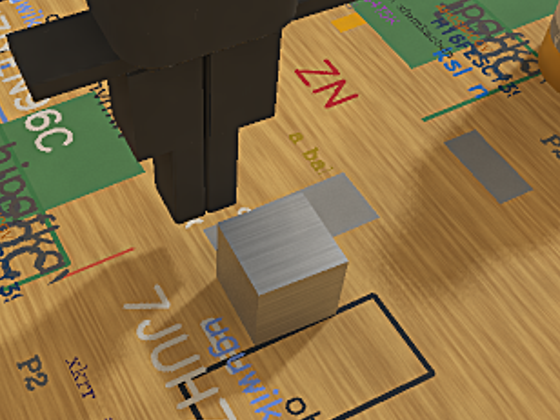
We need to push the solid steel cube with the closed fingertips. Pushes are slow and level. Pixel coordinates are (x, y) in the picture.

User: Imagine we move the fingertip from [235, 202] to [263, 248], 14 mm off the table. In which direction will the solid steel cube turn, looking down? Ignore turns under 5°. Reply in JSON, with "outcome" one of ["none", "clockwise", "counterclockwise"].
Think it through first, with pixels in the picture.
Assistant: In the picture, it goes mostly down.
The center of mass is at [278, 269].
The push's line passes through the center of mass.
Pushing down, through the center of mass, slides it with almost no turn.
Answer: {"outcome": "none"}
